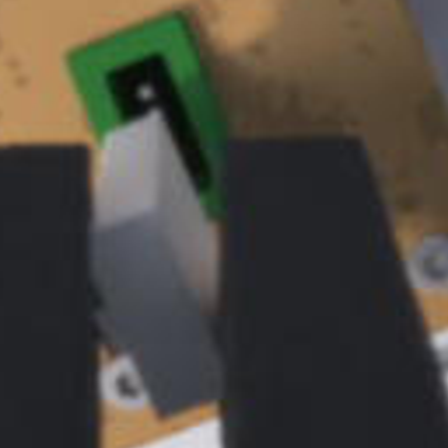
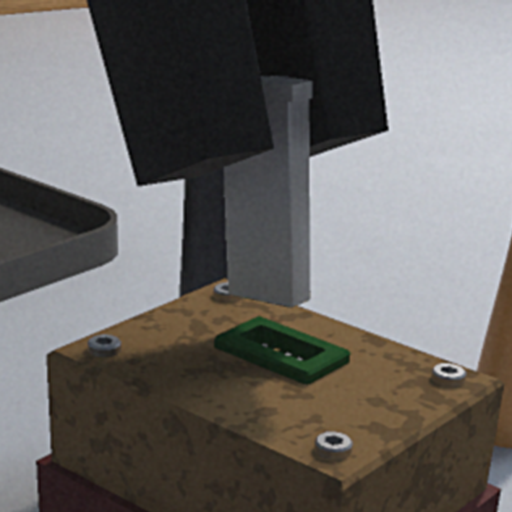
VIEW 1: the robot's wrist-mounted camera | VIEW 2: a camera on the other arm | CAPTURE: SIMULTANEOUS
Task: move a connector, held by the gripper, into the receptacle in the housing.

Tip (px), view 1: (160, 188)
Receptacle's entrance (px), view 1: (159, 130)
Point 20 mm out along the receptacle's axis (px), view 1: (154, 161)
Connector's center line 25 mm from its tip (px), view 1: (157, 297)
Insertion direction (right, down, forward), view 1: [0.03, -0.07, 1.00]
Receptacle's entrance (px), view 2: (282, 342)
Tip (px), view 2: (269, 298)
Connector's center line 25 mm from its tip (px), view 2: (264, 107)
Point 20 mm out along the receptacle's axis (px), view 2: (291, 199)
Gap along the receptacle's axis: 4.9 mm
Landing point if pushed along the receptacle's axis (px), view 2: (267, 331)
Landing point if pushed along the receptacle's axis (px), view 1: (161, 180)
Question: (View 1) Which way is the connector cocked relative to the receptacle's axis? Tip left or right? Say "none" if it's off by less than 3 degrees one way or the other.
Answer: none
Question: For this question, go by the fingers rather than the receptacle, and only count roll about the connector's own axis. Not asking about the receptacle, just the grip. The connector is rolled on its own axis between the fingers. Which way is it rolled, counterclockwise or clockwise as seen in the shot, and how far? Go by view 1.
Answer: Counterclockwise, 22°
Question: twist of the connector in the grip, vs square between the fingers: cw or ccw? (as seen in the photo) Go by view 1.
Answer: ccw
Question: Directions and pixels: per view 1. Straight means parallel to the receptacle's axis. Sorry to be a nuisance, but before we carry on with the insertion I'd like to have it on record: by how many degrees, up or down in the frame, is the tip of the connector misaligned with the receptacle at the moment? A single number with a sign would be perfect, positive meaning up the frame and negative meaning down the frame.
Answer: +8°
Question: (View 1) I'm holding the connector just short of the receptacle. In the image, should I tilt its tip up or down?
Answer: Down
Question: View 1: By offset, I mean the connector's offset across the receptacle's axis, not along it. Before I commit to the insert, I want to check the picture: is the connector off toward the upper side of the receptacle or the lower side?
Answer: It's off toward the lower side in the picture.
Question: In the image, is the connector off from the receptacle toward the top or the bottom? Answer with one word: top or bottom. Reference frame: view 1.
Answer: bottom
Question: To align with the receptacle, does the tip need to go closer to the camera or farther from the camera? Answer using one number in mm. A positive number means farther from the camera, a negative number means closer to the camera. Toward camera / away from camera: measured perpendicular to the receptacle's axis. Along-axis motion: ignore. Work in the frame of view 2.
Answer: -3.3
